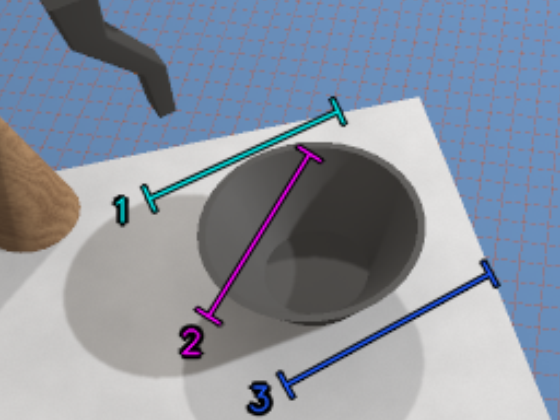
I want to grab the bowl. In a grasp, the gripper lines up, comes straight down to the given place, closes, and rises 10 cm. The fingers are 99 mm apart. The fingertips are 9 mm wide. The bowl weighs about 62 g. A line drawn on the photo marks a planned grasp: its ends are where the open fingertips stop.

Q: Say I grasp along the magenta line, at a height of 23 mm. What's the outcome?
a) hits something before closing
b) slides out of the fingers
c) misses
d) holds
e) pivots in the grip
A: d
